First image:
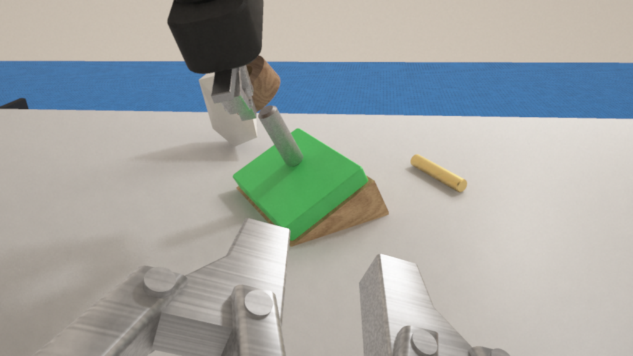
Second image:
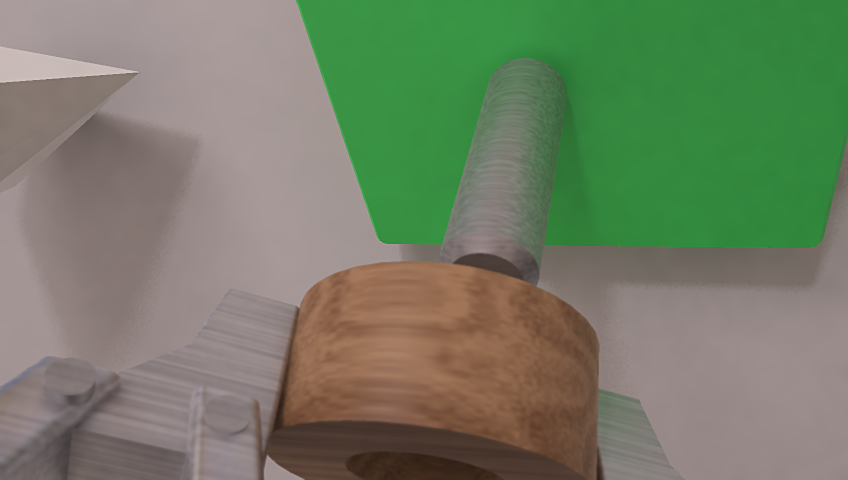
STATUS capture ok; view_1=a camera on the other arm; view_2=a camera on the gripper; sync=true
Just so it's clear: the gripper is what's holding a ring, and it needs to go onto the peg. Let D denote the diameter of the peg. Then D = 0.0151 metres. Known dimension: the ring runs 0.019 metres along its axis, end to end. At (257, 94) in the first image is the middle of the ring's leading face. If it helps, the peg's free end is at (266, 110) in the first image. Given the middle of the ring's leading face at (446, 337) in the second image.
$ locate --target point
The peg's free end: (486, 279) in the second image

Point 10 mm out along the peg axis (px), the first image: (259, 98)
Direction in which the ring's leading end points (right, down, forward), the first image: [0.54, 0.56, 0.63]
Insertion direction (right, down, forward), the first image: [0.39, 0.72, 0.58]
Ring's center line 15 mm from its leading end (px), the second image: (431, 447)
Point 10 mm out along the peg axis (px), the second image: (474, 333)
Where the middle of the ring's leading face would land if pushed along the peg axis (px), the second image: (462, 274)
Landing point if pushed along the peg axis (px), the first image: (265, 108)
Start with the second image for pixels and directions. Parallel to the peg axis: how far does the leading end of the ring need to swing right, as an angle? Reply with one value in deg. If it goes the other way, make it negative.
5
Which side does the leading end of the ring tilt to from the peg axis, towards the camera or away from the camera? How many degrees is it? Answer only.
Towards, 12 deg
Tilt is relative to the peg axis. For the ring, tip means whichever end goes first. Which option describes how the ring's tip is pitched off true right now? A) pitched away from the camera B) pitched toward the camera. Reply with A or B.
B
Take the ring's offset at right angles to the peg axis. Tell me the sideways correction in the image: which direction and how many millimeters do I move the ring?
Right, 3.5 mm
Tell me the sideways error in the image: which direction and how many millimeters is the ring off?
Left, 3.5 mm
